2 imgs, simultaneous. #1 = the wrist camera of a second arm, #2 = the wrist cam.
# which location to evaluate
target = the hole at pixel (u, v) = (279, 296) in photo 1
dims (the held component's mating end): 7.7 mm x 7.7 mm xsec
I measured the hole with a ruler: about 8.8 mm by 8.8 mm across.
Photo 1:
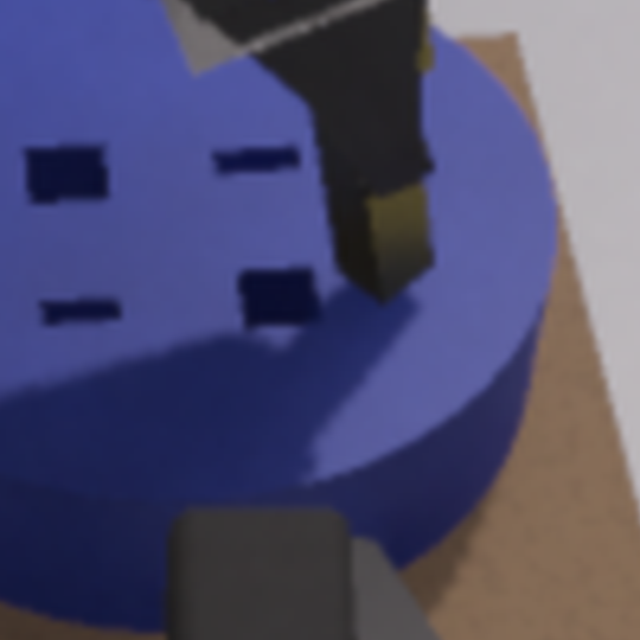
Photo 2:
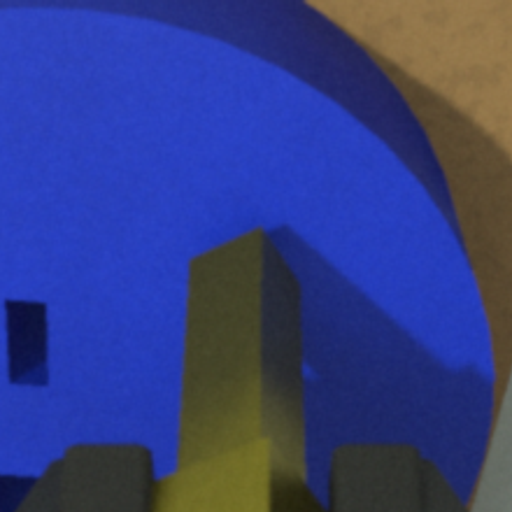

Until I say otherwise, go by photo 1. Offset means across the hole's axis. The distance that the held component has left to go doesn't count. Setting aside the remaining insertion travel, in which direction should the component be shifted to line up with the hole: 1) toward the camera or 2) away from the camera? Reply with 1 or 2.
1

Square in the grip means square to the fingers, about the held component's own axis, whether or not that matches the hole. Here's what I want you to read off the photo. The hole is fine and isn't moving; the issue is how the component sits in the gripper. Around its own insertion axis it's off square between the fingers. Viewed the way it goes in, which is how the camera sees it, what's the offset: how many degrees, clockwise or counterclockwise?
30 degrees counterclockwise

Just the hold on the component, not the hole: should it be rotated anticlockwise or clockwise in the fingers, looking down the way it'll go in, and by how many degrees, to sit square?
Clockwise, 30°

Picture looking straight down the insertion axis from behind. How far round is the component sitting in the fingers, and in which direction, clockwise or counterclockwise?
30° counterclockwise

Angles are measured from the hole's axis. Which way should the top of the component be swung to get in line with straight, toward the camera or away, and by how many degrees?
Away from the camera, 2°

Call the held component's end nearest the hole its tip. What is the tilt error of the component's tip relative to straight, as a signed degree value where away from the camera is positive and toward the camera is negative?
+2°

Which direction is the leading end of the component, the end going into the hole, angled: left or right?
right

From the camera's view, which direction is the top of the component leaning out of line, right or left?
Left

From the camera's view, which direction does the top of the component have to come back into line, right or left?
Right

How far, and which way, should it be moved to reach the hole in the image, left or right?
11.3 mm left

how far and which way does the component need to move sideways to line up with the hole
11.3 mm left

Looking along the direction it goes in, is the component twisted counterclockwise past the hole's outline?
Yes.

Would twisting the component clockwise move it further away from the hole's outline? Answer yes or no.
No
